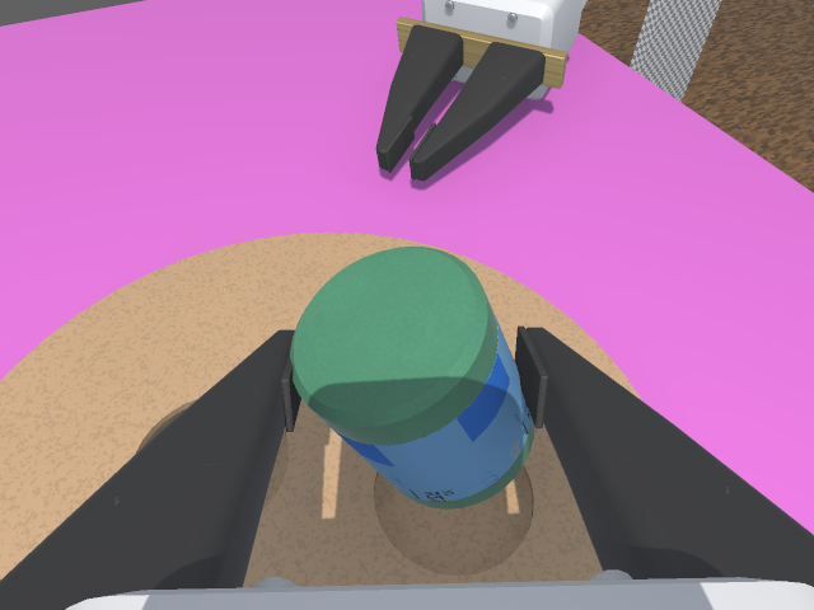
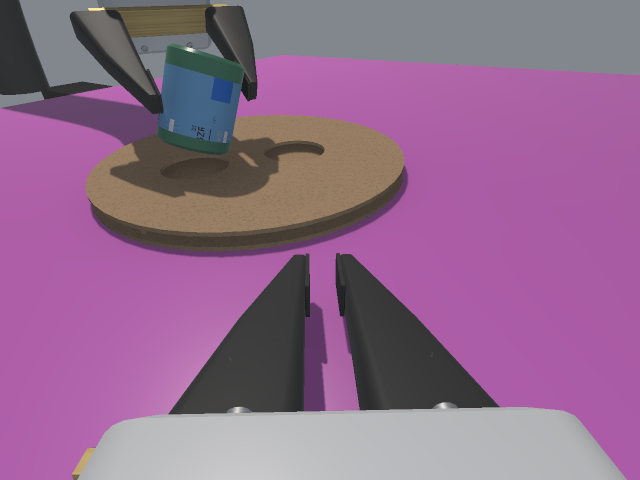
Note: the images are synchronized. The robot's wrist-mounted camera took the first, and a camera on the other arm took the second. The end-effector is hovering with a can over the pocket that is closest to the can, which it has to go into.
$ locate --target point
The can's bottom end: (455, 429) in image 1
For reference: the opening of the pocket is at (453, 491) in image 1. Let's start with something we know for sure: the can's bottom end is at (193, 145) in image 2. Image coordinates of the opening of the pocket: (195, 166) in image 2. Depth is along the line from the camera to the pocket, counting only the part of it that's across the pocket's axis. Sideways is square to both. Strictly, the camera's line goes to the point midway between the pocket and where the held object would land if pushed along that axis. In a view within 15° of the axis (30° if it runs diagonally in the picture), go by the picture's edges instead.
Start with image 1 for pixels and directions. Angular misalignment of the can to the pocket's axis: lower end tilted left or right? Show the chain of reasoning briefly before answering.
Lower end at (455, 429)
50 mm back along its center line: (391, 338)
If it were straight, that would be at (472, 320)
The difference has a component of 76.0 px left
At about 4.45 px/mm, that's 76.0 / 4.45 = 17.1 mm
Its rear end leans asin(17.1 / 50) = 20° that way, so its lower end points right
=> Right
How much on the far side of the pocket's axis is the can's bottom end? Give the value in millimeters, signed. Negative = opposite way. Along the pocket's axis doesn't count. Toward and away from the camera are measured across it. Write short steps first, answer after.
Image 1: lower end at (455, 429), pocket at (453, 491)
Image 2: lower end at (193, 145), pocket at (195, 166)
Let g be the gap along the axis, d the offset away from image 1's camera, and s the offset to the right in image 1
s ≈ -2.5 mm
In image 1 it looks 16.8 mm out along the axis: 0.4 g + 0.92 d + 0.02 s = 16.8
In image 2 it looks 13.4 mm out along the axis: 0.94 g - 0.34 d + 0.02 s = 13.4
Solving: g = 18.1 mm, d = 10.5 mm
=> 10.5
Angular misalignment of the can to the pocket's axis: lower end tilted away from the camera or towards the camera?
Away
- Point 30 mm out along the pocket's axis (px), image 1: (461, 444)
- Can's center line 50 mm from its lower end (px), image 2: (205, 66)
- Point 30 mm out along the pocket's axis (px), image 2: (185, 123)
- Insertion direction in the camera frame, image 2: [0.03, 0.84, 0.55]
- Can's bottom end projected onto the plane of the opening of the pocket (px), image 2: (199, 170)
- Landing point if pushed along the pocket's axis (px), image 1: (450, 458)
